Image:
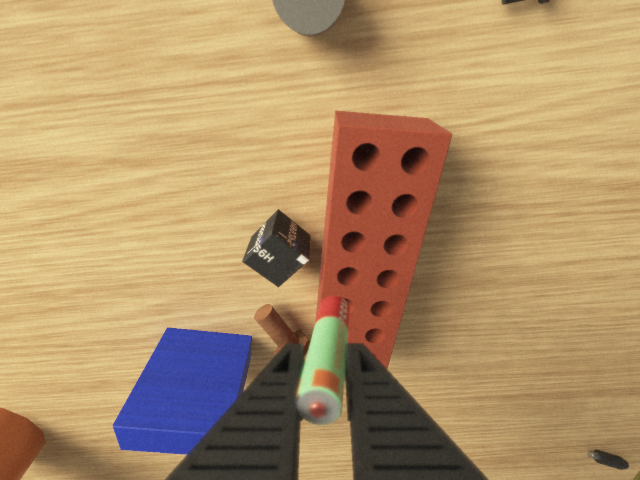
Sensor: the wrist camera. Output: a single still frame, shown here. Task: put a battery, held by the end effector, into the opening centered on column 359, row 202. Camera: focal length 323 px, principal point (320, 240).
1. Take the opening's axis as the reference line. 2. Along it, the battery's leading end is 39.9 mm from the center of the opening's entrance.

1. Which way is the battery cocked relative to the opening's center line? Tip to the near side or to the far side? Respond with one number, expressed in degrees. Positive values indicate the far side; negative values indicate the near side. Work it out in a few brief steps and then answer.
Tip at (334, 308)
30 mm back along its center line: (325, 365)
If it were straight, that would be at (338, 385)
The difference has a component of 17.9 px to the near side
At about 2.47 px/mm, that's 17.9 / 2.47 = 7.2 mm
Its tail end leans asin(7.2 / 30) = 14° that way, so its tip points to the far side
Answer: 14
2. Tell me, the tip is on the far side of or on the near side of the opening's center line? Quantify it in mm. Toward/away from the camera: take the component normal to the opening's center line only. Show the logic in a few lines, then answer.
Tip at (334, 308), opening at (359, 202)
Gap along the axis ≈ 39.9 mm
Pushed straight in, it lands at (331, 248)
Its miss has a component of 41.4 px to the far side
Scale that way ≈ 2.01 px/mm
Offset = 41.4 / 2.01 = 20.6 mm
Answer: Far side, 20.6 mm
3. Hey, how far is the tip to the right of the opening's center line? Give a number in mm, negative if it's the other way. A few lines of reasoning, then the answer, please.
Tip at (334, 308), opening at (359, 202)
Gap along the axis ≈ 39.9 mm
Pushed straight in, it lands at (331, 248)
Its miss has a component of 33.2 px left
Scale that way ≈ 2.29 px/mm
Offset = 33.2 / 2.29 = 14.5 mm
Answer: -14.5
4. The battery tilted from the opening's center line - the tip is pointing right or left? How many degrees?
Right, 5 degrees
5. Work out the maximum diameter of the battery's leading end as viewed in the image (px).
29 px
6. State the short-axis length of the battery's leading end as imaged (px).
25 px
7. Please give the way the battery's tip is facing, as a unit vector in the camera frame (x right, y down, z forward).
[0.13, -0.29, 0.95]
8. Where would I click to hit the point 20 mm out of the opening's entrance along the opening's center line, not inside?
(364, 225)
